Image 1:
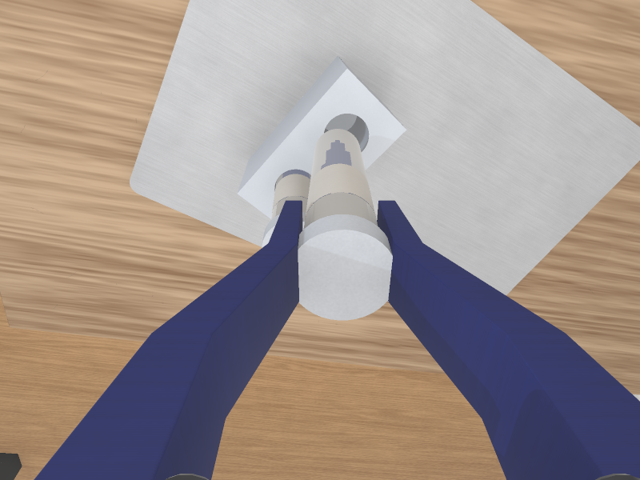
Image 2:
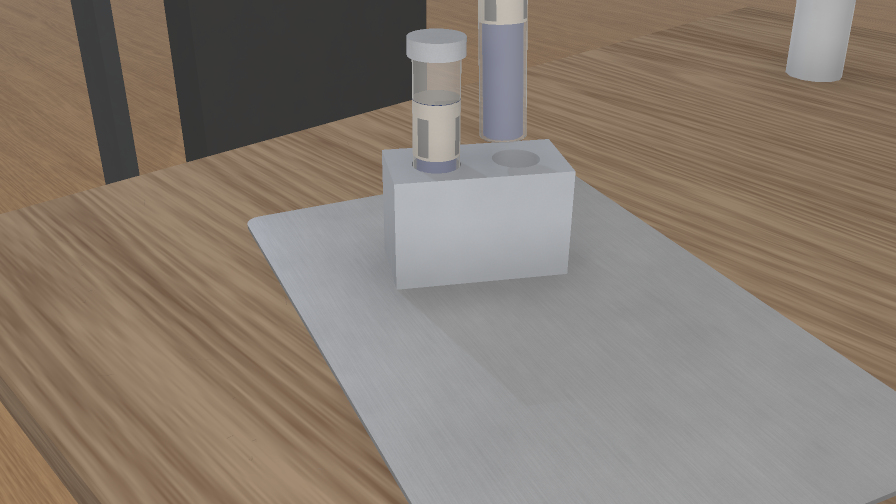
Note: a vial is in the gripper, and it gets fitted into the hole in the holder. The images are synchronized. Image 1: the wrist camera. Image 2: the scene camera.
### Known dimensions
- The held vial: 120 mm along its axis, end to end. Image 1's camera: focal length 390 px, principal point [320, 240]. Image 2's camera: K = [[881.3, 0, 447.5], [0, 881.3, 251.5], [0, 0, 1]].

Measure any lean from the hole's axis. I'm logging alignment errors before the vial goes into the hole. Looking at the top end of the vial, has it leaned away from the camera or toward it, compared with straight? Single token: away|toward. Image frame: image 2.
away
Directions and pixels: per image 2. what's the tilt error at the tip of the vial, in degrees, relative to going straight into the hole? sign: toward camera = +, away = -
+4°
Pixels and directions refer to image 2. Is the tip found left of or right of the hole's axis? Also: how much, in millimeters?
7.2 mm left
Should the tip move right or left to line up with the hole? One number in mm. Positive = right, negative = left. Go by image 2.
7.2
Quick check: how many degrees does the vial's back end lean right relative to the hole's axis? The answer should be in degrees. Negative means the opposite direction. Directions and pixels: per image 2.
-2
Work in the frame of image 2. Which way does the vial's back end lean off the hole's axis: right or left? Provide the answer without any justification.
Left
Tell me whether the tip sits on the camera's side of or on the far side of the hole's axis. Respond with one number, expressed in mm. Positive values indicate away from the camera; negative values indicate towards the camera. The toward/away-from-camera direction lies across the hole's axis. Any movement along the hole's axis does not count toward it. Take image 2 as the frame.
-0.6
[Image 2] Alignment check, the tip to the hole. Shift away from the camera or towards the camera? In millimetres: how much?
0.6 mm away
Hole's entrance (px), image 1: [346, 136]
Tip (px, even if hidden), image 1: [337, 151]
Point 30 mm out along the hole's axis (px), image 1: [352, 154]
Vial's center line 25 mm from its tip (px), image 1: [338, 166]
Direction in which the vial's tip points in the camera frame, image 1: [0.03, -0.48, 0.88]
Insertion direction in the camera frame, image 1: [-0.04, -0.51, 0.86]
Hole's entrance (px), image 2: [515, 158]
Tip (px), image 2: [503, 137]
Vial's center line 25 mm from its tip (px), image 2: [502, 89]
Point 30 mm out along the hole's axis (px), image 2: [518, 103]
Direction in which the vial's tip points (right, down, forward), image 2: [0.03, 0.91, 0.41]
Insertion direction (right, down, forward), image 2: [-0.01, 0.88, 0.47]
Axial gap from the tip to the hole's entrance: 11.9 mm
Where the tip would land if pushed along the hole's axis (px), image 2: [502, 158]
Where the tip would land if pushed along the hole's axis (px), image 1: [335, 144]
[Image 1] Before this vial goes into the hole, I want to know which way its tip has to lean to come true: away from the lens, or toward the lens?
Toward the lens
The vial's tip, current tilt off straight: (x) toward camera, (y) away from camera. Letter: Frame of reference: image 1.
y
